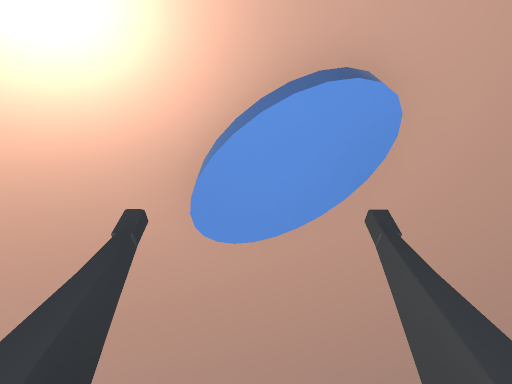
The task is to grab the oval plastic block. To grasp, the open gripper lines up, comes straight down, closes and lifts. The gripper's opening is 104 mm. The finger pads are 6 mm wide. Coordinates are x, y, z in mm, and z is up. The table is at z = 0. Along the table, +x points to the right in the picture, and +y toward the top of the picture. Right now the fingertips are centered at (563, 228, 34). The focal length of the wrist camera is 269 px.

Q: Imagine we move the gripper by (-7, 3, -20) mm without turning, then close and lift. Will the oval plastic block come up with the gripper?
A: No.

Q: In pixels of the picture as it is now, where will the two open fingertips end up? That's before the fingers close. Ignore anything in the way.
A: (144, 185) and (341, 185)

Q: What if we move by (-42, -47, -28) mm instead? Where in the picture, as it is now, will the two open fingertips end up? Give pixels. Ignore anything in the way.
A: (115, 237) and (272, 237)

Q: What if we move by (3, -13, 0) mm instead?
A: (158, 234) and (364, 234)

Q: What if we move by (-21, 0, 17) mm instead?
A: (86, 242) and (330, 242)

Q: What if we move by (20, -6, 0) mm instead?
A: (191, 224) and (403, 224)

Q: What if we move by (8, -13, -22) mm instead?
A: (179, 205) and (362, 205)

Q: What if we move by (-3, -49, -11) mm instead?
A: (167, 261) and (335, 261)
